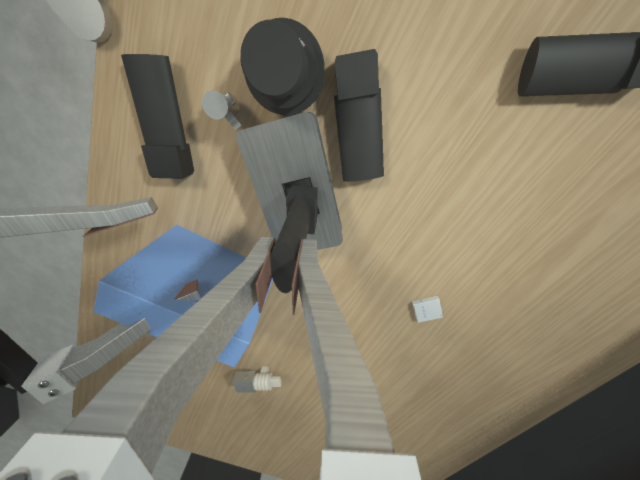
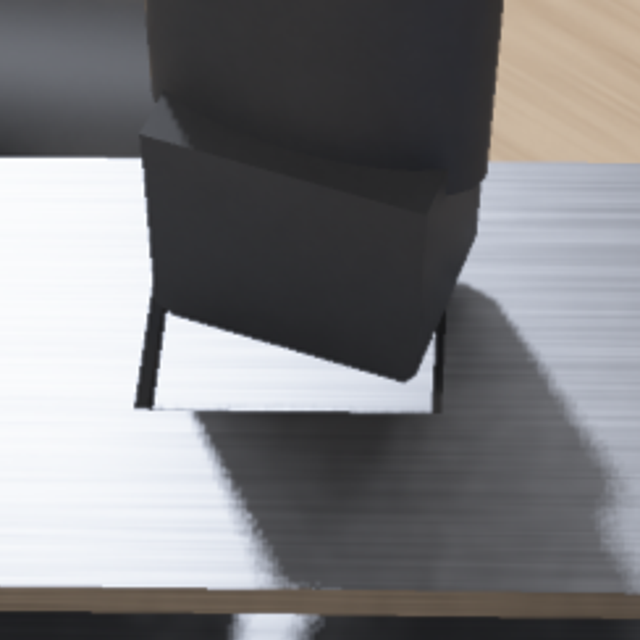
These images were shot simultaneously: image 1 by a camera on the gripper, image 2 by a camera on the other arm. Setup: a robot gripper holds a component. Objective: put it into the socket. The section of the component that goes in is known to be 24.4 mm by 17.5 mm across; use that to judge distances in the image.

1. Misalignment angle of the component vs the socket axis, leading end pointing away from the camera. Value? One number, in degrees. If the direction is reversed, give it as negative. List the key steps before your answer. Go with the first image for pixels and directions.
Leading end at (305, 202)
50 mm back along its center line: (292, 240)
If it were straight, that would be at (295, 233)
The difference has a component of 8.0 px further from the camera
At about 1.7 px/mm, that's 8.0 / 1.7 = 4.7 mm
Its back end leans asin(4.7 / 50) = 5° that way, so its leading end points nearer to the camera
Answer: -5
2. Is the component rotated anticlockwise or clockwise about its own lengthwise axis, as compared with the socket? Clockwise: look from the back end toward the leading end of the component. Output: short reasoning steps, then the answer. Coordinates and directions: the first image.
Across its leading end, its midline runs from (294, 201) to (316, 202)
Matched to the socket, that would run from (294, 204) to (316, 199)
So it's rolled about 16° clockwise
Answer: Clockwise
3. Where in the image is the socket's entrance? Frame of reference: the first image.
(301, 199)
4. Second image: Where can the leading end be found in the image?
(317, 287)
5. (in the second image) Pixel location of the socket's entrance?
(295, 327)
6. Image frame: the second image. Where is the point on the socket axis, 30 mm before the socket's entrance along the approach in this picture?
(265, 58)
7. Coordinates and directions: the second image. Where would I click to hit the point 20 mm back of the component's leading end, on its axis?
(318, 121)
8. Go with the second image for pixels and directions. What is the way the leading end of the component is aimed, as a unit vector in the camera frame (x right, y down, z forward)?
[-0.07, 0.52, 0.85]
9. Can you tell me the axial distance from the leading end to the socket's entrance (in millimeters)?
2.3
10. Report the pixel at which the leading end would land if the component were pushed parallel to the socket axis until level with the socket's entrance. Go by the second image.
(319, 305)
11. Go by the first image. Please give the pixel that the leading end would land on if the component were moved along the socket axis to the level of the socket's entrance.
(305, 201)
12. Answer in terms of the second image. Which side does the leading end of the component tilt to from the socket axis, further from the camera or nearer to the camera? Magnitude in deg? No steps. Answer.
4 degrees further
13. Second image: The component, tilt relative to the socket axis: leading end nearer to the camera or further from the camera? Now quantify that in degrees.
4 degrees further
